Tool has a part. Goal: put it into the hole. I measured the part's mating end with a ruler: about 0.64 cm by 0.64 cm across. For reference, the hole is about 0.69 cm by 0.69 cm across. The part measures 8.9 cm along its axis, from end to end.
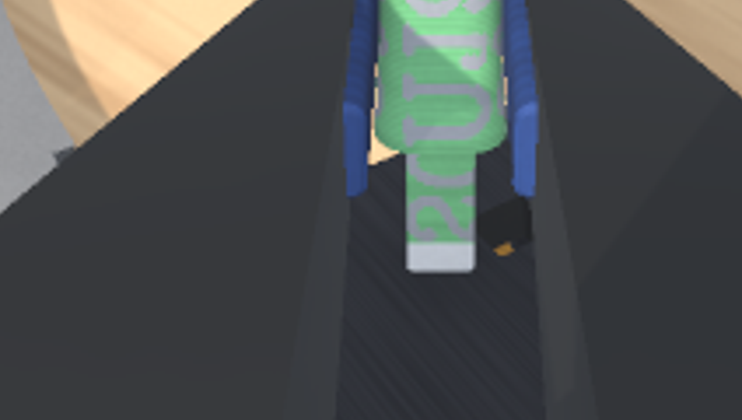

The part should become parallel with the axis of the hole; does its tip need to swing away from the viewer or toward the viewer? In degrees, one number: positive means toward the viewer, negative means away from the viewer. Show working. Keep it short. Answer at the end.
Tip at (440, 251)
20 mm back along its center line: (440, 79)
If it were straight, that would be at (418, 90)
The difference has a component of 10.1 px away from the viewer
At about 6.28 px/mm, that's 10.1 / 6.28 = 1.6 mm
Its tail end leans asin(1.6 / 20) = 5° that way, so its tip points toward the viewer
Answer: -5
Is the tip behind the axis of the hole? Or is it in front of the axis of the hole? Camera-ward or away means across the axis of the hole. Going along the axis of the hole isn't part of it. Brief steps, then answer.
Tip at (440, 251), hole at (511, 225)
Gap along the axis ≈ 0.7 mm
Pushed straight in, it lands at (441, 257)
Its miss has a component of 23.8 px toward the viewer
Scale that way ≈ 6.56 px/mm
Offset = 23.8 / 6.56 = 3.6 mm
Answer: in front
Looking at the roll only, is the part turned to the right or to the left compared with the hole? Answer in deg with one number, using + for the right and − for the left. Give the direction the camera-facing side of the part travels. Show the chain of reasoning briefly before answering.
Across its tip, its midline runs from (408, 251) to (472, 251)
Matched to the hole, that would run from (412, 261) to (468, 242)
So it's rolled about 30° to the left
Answer: -30
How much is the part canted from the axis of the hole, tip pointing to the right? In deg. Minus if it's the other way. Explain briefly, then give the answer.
Tip at (440, 251)
20 mm back along its center line: (440, 79)
If it were straight, that would be at (418, 90)
The difference has a component of 22.7 px to the right
At about 10.93 px/mm, that's 22.7 / 10.93 = 2.1 mm
Its tail end leans asin(2.1 / 20) = 6° that way, so its tip points to the left
Answer: -6
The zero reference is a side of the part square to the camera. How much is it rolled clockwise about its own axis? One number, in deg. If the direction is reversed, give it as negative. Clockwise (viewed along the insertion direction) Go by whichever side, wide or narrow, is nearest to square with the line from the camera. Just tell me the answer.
0
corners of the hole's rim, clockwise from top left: (464, 221), (520, 194), (557, 228), (500, 257)
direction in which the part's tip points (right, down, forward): [0.00, 0.92, 0.39]
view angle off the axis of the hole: 49 degrees
